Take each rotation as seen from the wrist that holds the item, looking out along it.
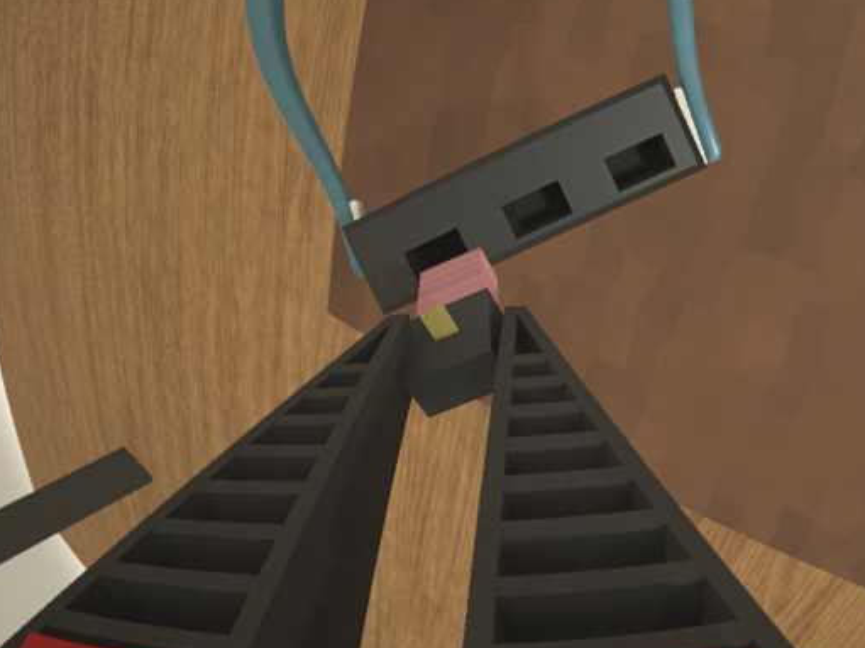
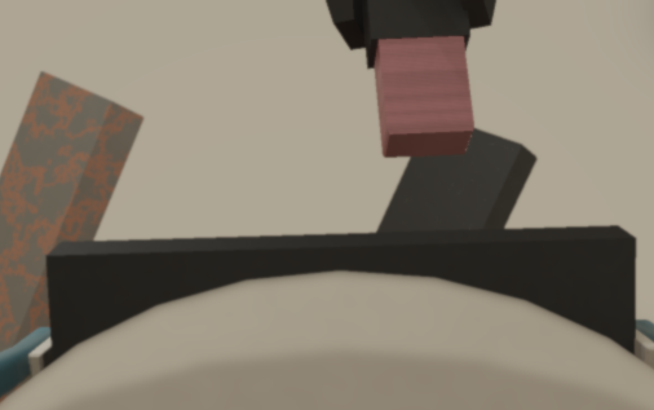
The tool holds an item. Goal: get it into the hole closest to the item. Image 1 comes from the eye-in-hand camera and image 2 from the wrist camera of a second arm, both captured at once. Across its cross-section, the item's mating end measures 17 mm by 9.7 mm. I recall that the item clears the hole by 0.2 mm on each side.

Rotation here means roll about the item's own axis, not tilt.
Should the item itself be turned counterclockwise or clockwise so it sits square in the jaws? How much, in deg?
19° clockwise

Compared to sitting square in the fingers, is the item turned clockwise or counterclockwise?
counterclockwise
